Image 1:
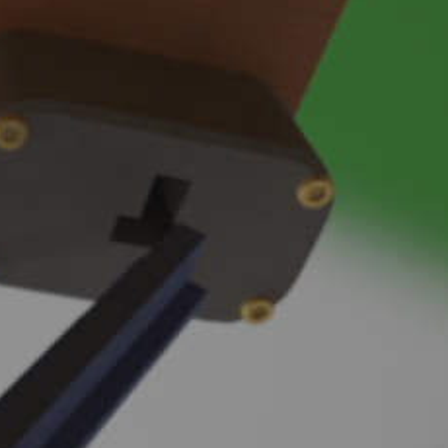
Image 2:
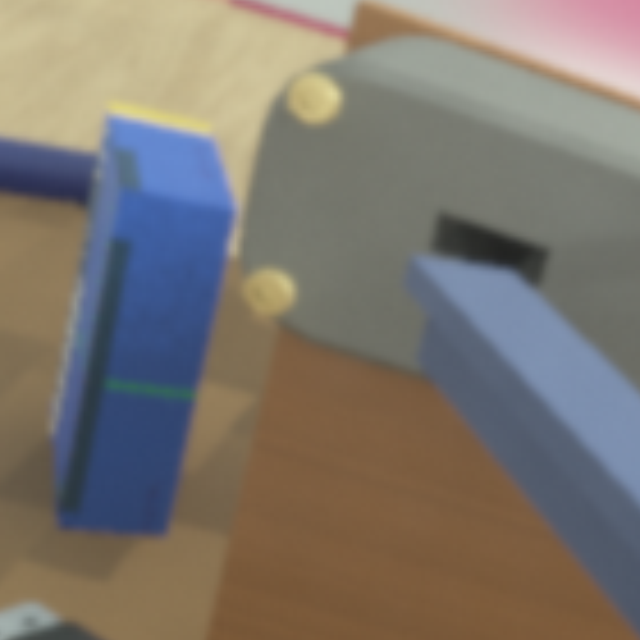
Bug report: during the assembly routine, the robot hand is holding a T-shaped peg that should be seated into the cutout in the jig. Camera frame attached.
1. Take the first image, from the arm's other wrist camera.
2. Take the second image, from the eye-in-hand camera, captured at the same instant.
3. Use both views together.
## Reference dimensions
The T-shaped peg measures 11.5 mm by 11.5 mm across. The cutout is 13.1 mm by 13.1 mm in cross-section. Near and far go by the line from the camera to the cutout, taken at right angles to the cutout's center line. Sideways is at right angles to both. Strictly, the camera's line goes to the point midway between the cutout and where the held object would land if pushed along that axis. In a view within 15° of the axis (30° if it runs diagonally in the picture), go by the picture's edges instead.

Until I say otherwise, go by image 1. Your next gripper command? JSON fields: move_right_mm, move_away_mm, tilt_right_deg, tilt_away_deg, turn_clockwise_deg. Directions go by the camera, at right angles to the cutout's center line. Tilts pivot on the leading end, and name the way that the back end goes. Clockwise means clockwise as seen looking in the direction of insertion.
{"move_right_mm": -0.1, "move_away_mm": -0.2, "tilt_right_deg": 27, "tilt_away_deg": 20, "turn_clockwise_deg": 0}
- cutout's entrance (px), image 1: [160, 213]
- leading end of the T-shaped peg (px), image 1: [179, 260]
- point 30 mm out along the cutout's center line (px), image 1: [202, 323]
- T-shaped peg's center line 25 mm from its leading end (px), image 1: [112, 333]
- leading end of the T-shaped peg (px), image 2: [449, 313]
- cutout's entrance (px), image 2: [480, 282]
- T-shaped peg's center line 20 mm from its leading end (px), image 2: [519, 391]
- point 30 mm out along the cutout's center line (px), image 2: [410, 360]
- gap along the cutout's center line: 13.8 mm
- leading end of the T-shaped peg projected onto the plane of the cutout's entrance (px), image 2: [478, 281]
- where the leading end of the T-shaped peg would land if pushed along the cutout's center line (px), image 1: [161, 214]

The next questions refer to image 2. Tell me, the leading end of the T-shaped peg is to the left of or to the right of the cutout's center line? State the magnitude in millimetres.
left, 0.2 mm

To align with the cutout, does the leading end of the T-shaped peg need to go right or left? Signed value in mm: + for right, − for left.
0.2
